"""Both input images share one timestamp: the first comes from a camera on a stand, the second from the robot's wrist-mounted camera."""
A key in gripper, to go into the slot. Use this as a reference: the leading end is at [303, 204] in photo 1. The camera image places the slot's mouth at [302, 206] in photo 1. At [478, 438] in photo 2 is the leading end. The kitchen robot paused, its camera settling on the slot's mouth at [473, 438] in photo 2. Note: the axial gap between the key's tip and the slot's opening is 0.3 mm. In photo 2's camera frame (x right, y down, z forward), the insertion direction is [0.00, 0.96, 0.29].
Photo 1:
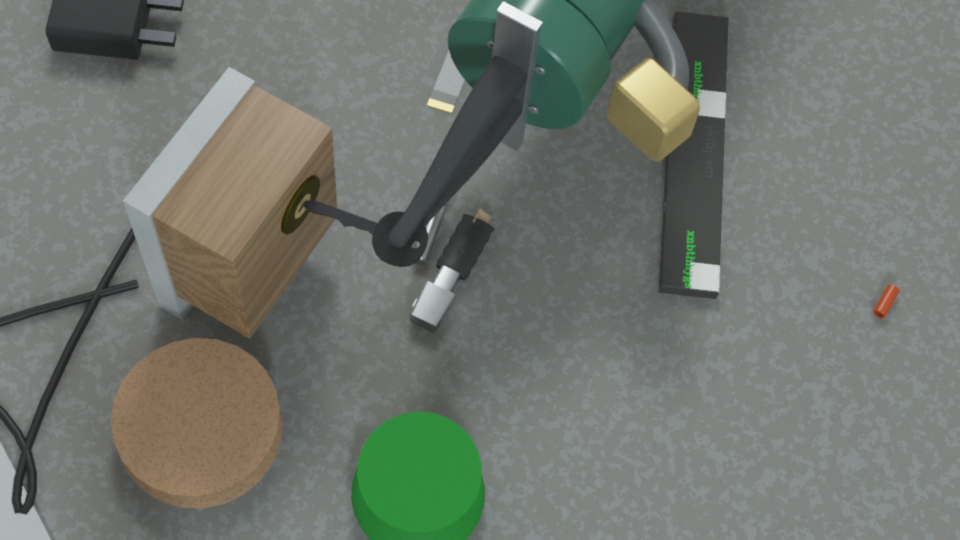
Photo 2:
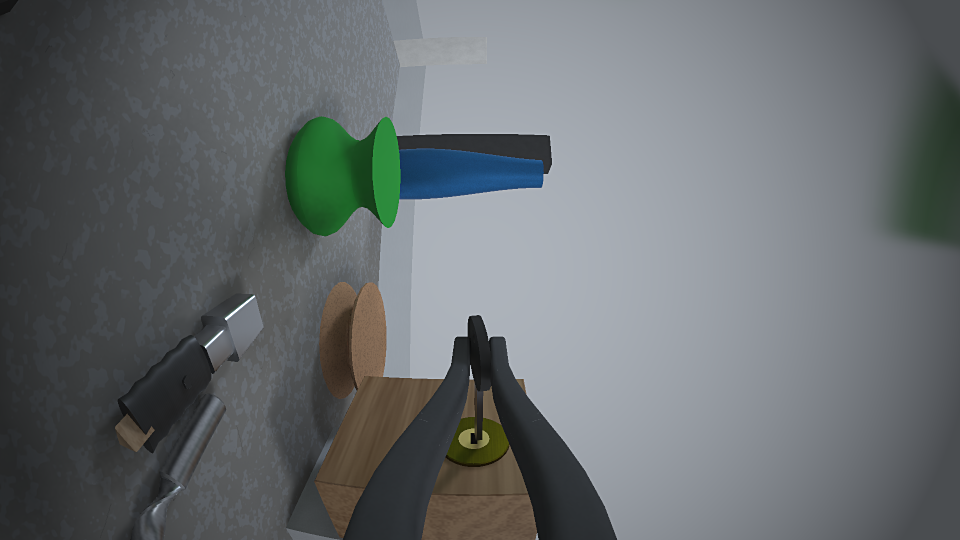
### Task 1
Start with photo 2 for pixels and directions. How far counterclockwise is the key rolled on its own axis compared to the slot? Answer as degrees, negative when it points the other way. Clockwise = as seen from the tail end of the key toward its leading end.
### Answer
11
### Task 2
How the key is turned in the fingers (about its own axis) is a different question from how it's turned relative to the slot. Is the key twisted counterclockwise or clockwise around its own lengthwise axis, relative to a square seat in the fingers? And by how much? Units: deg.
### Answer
counterclockwise, 11°
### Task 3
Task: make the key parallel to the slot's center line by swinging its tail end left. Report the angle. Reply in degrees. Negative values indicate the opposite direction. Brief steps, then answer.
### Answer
Leading end at [478, 438]
50 mm back along its center line: [478, 341]
If it were straight, that would be at [477, 327]
The difference has a component of 0.8 px right
At about 3.11 px/mm, that's 0.8 / 3.11 = 0.3 mm
Its tail end leans asin(0.3 / 50) = 0° that way
Final answer: 0
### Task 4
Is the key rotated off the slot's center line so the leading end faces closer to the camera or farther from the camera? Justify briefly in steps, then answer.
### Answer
Leading end at [478, 438]
50 mm back along its center line: [478, 341]
If it were straight, that would be at [477, 327]
The difference has a component of 12.0 px closer to the camera
At about 1.4 px/mm, that's 12.0 / 1.4 = 8.6 mm
Its tail end leans asin(8.6 / 50) = 10° that way, so its leading end points farther from the camera
Final answer: farther
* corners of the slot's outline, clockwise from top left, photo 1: [306, 198], [307, 201], [298, 213], [298, 210]
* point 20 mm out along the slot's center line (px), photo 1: [341, 228]
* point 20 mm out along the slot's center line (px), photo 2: [473, 399]
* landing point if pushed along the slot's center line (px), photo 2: [478, 439]
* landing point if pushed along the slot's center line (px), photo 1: [302, 203]
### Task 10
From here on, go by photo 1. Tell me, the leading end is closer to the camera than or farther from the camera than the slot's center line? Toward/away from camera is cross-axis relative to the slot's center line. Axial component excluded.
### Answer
closer
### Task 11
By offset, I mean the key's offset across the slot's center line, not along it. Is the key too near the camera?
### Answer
Yes
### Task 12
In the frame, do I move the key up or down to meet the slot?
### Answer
down
